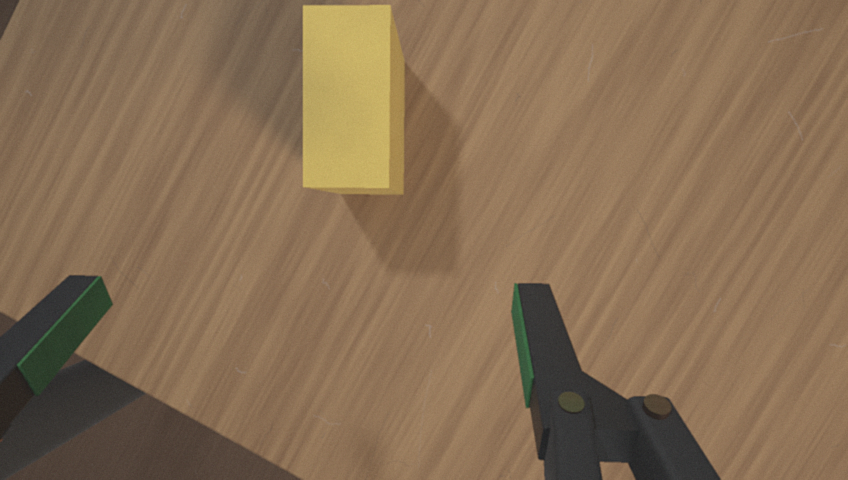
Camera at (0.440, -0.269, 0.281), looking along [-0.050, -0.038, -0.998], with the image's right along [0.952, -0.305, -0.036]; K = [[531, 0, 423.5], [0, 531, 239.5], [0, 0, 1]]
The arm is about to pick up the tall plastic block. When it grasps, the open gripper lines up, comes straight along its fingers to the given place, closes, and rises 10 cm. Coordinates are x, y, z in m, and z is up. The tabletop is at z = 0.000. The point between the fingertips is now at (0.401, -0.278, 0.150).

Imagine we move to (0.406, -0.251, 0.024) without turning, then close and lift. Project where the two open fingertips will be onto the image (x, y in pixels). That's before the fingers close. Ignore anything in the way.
(261, 198) and (470, 201)

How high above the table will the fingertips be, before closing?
0.024 m

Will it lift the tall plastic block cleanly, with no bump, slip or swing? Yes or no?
No
